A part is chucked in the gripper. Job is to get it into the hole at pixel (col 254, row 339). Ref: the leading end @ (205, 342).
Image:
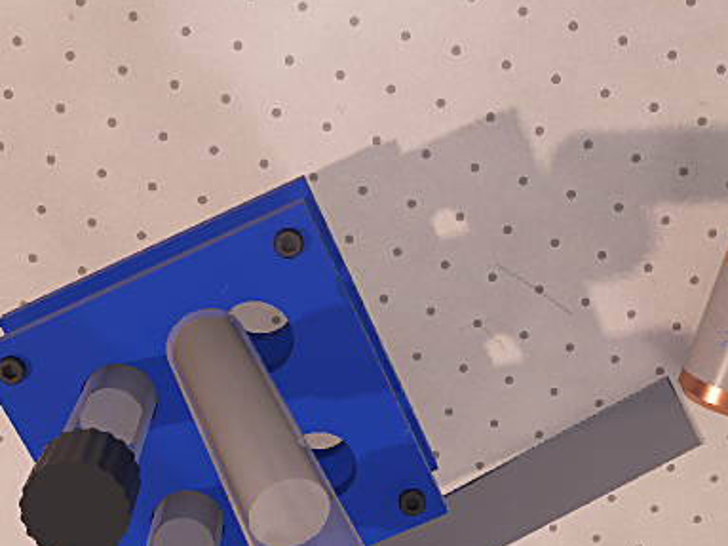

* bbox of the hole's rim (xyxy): [215, 301, 293, 376]
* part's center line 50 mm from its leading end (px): (287, 510)
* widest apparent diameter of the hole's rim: 78 px
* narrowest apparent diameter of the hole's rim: 74 px
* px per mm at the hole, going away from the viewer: 5.1
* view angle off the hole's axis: 17°
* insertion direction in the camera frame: [-0.03, -0.39, 0.92]
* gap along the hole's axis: 24.8 mm
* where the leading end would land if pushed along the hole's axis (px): (215, 302)
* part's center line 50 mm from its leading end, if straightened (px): (177, 454)
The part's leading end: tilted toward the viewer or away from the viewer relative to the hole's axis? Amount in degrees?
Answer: toward, 8°
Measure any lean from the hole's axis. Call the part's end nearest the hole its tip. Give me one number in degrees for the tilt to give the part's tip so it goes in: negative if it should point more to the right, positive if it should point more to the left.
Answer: -19°
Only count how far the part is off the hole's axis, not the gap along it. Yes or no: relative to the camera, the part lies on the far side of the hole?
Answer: No
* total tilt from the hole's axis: 21°
